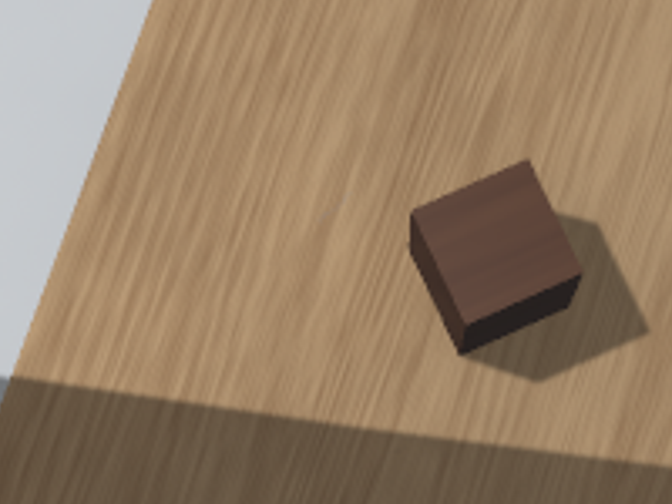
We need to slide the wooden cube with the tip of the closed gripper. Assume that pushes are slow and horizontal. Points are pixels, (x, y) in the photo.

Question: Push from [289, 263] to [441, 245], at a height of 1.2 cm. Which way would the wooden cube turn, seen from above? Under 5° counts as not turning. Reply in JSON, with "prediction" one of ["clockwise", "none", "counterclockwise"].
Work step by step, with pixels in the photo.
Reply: In the photo, it goes mostly right.
The center of mass is at [492, 260]. Projected to the push's height, it's at [491, 264].
The push's line passes above the center of mass.
Pushing right, above the center of mass, turns it clockwise.
Answer: {"prediction": "clockwise"}
